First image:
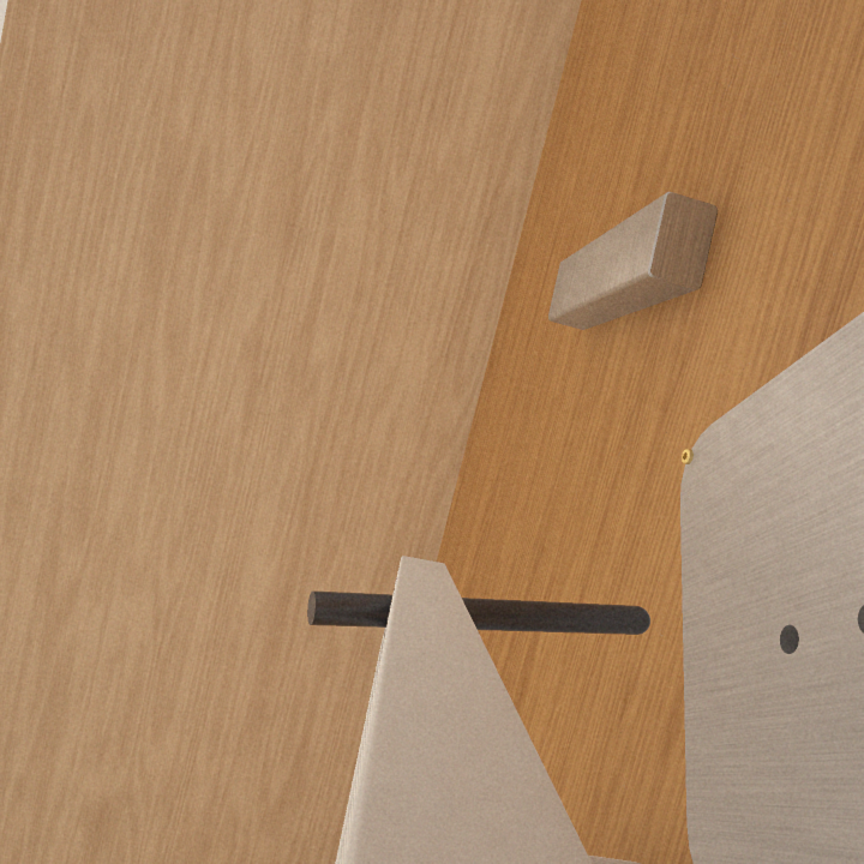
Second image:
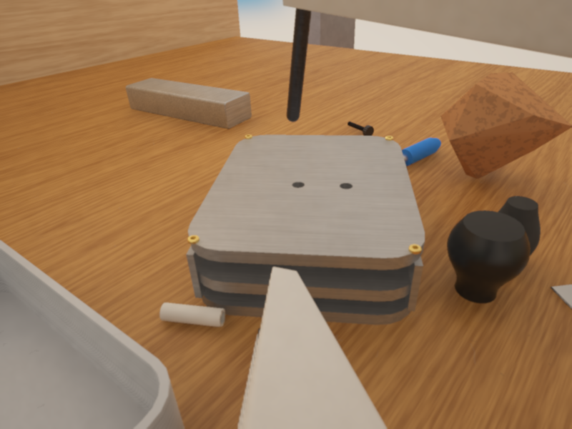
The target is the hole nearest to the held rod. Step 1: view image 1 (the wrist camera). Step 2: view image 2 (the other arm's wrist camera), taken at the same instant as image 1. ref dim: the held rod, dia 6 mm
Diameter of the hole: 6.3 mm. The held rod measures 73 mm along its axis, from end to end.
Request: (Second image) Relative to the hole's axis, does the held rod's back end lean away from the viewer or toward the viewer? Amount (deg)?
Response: Toward, 11 degrees

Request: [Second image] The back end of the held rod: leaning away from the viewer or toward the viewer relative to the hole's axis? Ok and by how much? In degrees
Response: Toward, 11 degrees

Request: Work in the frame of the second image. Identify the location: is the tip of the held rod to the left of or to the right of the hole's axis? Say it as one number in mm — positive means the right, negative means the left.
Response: -1.9

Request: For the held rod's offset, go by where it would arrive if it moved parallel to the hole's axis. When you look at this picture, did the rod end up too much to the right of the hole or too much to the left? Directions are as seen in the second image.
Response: left

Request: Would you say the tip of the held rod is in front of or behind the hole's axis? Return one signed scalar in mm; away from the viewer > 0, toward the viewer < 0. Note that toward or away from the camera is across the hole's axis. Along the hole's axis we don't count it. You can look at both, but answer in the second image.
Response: -1.4

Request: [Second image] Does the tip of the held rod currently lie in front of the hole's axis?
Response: Yes
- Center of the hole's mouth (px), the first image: (789, 639)
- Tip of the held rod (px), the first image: (647, 620)
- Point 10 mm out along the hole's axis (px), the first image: (748, 631)
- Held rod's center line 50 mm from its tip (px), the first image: (429, 612)
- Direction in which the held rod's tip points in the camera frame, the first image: [0.93, 0.12, 0.36]
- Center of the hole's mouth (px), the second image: (298, 184)
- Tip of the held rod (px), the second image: (292, 121)
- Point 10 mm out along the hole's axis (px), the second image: (297, 166)
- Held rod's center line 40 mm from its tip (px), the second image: (301, 27)
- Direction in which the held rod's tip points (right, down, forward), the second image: [-0.08, 0.72, 0.69]
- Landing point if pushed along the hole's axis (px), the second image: (294, 186)
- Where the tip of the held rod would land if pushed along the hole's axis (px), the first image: (784, 648)

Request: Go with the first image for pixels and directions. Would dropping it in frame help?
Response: No

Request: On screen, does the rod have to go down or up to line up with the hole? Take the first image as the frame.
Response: Up
